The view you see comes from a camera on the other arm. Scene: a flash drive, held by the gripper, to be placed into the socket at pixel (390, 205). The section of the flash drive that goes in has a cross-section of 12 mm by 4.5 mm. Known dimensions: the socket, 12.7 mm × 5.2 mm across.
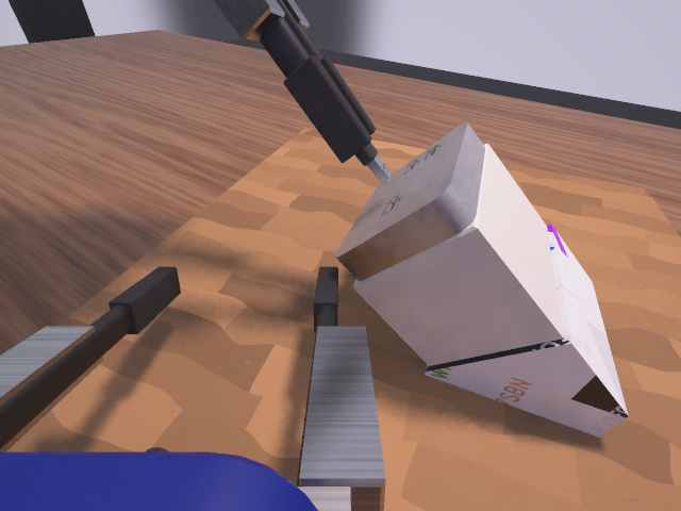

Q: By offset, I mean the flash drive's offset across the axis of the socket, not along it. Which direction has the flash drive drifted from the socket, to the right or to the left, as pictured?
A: It has drifted to the right.
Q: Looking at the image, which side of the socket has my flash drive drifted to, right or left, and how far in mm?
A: Right, 6.6 mm
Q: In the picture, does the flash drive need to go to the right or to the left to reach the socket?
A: It needs to go to the left.
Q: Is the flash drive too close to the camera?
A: No.
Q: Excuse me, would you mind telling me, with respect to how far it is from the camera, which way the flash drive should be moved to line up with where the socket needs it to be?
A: Nearer the camera
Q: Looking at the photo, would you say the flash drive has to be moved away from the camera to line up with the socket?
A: No
